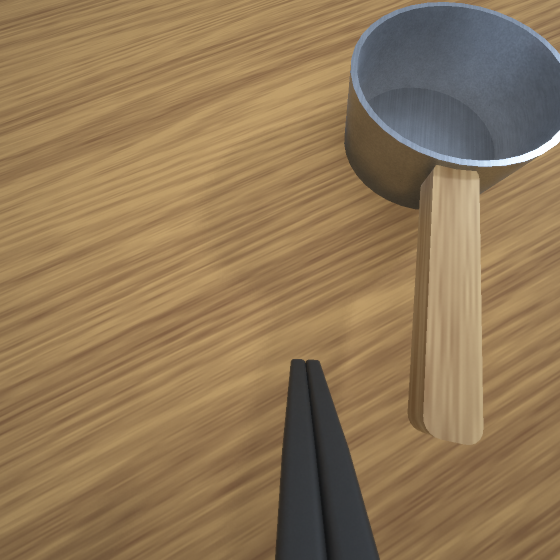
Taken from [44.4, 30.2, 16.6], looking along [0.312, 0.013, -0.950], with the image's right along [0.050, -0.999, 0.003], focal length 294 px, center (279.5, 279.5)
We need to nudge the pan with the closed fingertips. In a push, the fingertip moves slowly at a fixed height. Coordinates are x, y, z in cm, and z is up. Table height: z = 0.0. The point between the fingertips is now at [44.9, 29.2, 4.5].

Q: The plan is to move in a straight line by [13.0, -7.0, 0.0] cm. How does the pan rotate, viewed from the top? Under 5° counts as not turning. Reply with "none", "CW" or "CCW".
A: none

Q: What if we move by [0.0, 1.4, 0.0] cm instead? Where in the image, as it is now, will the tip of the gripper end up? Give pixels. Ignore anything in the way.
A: [269, 362]

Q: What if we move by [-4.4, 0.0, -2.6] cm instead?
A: [297, 471]
